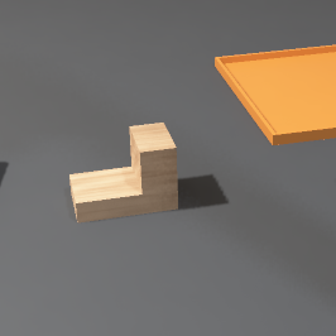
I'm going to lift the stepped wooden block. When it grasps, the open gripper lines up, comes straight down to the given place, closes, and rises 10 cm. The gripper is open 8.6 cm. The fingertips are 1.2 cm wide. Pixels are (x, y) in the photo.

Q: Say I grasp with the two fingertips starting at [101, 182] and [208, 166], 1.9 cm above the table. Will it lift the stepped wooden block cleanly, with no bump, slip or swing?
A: Yes.
